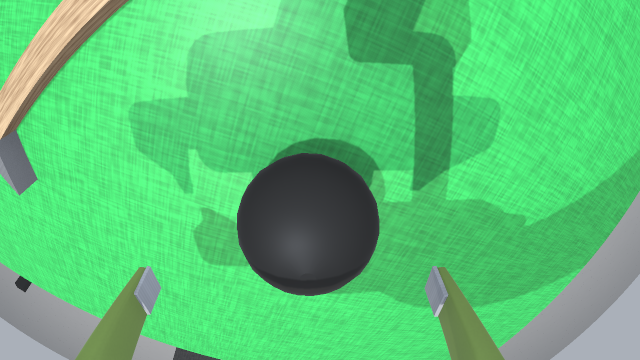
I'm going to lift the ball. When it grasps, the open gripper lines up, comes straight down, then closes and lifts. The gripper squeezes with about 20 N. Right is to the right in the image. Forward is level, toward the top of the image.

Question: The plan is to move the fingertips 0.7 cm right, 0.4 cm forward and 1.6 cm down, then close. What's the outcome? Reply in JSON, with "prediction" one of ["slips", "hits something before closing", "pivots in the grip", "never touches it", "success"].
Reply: {"prediction": "success"}

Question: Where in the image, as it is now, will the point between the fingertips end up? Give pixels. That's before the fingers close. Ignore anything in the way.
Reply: [305, 247]
